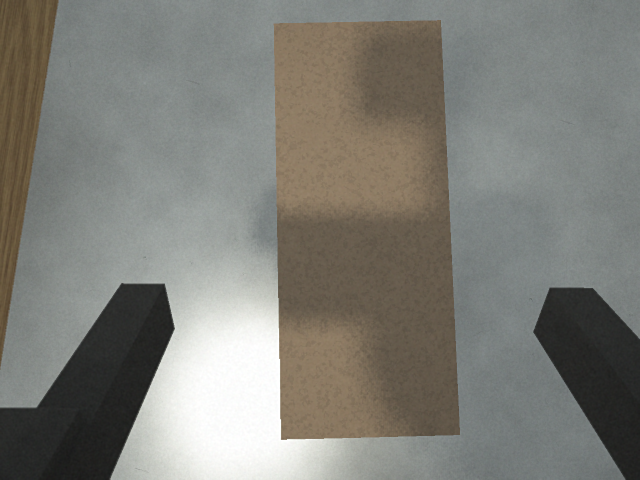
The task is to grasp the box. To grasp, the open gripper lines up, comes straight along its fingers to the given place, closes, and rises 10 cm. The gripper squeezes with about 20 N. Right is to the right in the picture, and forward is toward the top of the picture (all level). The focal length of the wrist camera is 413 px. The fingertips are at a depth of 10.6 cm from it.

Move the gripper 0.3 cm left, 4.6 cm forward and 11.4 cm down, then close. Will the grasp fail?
Yes

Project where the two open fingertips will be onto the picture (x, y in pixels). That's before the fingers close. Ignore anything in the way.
(241, 200) and (417, 202)

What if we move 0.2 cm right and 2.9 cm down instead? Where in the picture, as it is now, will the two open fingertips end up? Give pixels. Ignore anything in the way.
(206, 298) and (498, 301)

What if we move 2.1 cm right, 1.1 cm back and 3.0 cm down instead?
(265, 330) and (554, 333)

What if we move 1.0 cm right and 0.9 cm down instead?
(217, 303) and (559, 307)

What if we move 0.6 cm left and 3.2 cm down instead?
(186, 298) and (472, 300)
